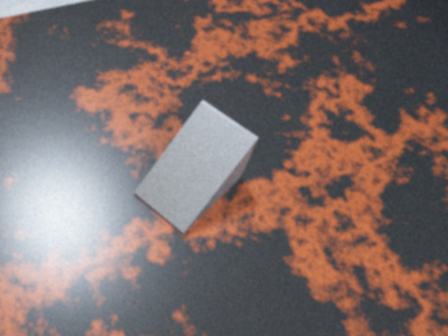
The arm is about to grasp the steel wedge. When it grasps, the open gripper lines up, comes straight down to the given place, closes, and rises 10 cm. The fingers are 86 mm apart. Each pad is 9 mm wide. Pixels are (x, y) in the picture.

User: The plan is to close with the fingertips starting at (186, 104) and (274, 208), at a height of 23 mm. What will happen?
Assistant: It's held firmly, and lifts cleanly.
